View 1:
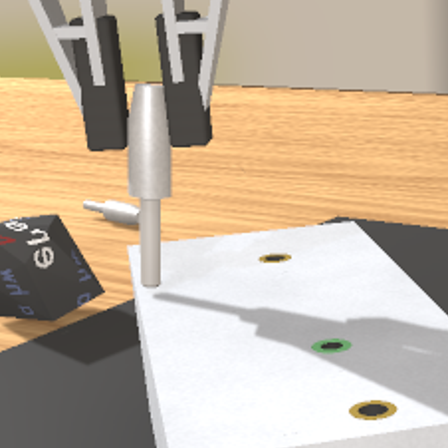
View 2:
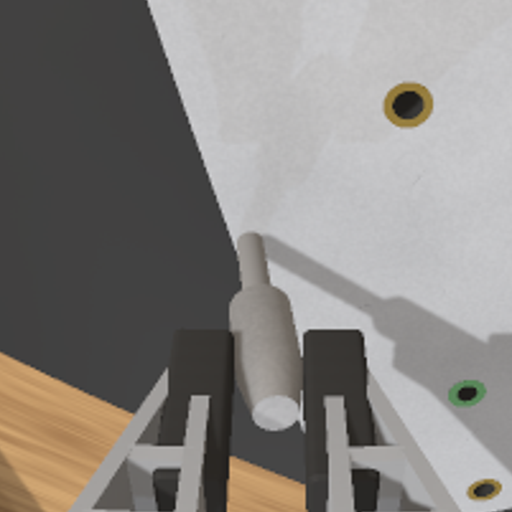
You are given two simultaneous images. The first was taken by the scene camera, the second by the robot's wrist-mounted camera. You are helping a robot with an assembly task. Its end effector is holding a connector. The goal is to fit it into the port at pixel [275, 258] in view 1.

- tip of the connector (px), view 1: (150, 286)
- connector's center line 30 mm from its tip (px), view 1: (149, 132)
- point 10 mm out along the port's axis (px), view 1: (271, 212)
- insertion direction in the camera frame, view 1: [0.04, 0.92, 0.39]
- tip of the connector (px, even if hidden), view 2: (249, 241)
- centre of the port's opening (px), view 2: (408, 105)
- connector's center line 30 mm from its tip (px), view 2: (268, 366)
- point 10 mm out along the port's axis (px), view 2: (418, 138)
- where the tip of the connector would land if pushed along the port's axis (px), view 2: (250, 235)
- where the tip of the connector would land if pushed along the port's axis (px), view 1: (151, 293)
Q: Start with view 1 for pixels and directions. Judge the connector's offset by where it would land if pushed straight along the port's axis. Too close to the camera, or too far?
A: Too close.
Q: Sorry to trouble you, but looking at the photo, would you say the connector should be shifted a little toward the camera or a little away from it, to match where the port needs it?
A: away
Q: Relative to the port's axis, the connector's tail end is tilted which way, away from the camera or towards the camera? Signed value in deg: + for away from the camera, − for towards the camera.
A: 3
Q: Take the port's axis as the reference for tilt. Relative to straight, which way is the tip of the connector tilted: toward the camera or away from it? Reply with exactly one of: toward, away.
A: toward
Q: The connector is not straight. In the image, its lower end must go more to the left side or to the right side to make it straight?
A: right
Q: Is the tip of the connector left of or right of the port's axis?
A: left
